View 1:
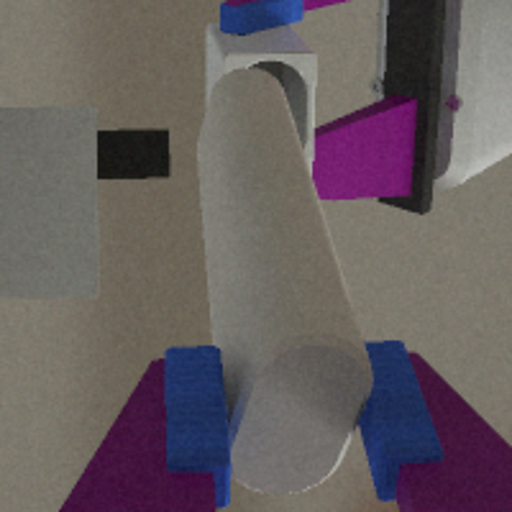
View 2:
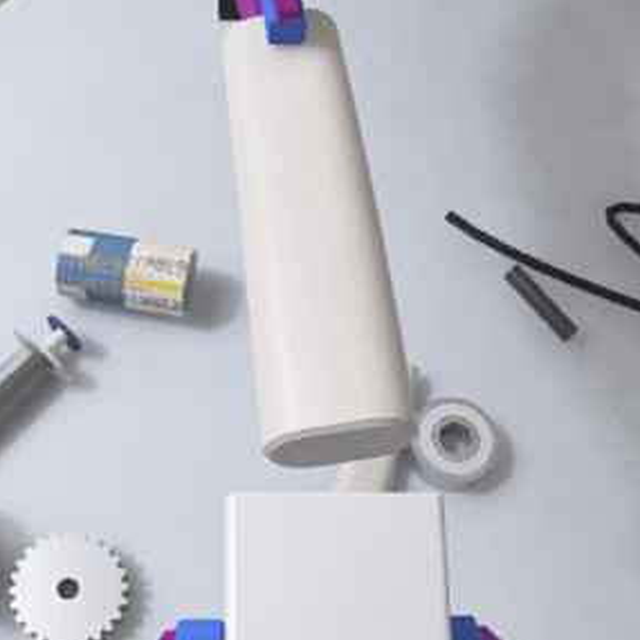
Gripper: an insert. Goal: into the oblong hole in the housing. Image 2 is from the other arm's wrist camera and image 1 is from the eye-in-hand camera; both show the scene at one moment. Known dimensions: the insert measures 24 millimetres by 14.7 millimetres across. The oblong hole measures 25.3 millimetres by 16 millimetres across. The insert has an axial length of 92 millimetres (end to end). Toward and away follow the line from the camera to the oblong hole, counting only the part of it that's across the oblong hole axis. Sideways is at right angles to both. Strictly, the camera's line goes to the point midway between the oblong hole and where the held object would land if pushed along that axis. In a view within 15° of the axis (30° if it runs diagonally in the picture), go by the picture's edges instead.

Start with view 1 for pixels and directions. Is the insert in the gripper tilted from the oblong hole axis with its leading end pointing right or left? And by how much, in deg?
Right, 5°

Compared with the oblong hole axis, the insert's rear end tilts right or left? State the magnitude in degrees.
Left, 5°
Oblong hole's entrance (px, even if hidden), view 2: x=328, y=511
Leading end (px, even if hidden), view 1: x=240, y=123
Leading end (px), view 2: x=341, y=448

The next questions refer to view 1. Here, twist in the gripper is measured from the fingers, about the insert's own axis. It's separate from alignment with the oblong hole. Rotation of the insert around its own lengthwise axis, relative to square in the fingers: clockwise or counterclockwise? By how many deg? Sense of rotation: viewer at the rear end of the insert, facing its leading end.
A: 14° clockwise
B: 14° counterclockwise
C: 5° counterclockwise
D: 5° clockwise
A
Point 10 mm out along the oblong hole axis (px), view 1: x=277, y=135
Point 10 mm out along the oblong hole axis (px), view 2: x=326, y=443
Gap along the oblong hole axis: 12 mm
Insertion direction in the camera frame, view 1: [-0.08, -0.32, 0.94]
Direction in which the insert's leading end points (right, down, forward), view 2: [0.07, 0.93, -0.37]

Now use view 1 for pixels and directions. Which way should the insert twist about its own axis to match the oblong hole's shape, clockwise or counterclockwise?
Counterclockwise

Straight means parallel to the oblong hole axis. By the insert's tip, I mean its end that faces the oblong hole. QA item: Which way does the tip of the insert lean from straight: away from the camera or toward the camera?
The tip leans 2° toward the camera.

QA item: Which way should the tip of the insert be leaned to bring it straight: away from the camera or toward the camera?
The tip should be leaned 2° away from the camera.

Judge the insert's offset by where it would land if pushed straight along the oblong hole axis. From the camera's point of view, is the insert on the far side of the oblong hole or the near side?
The near side
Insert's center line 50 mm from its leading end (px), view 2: x=304, y=189
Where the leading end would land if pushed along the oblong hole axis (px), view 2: x=344, y=524
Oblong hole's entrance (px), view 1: x=268, y=120
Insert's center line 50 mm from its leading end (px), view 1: x=264, y=248
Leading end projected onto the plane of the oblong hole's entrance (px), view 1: x=232, y=106
